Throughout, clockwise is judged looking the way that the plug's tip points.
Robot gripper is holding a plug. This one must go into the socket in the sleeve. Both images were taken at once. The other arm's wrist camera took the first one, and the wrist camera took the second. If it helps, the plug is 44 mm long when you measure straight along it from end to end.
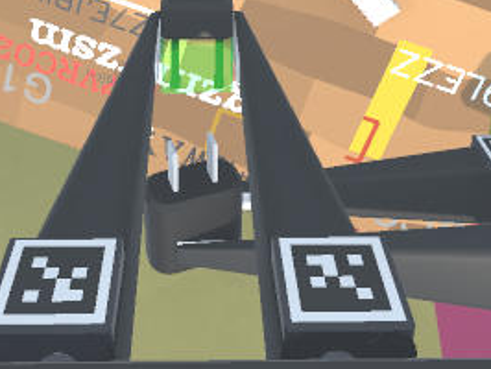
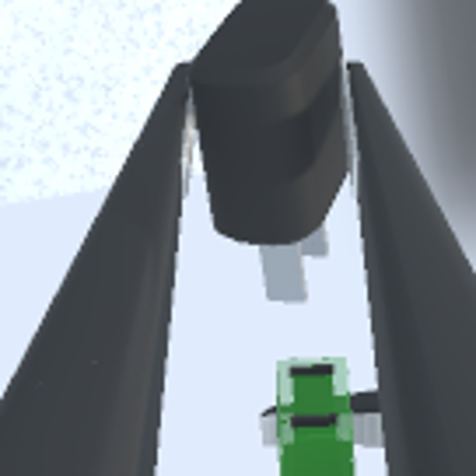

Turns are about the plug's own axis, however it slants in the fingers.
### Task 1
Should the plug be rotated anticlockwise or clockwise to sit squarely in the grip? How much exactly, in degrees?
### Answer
18° anticlockwise

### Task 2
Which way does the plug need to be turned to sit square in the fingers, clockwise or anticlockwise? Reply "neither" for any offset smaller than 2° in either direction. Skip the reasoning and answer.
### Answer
anticlockwise
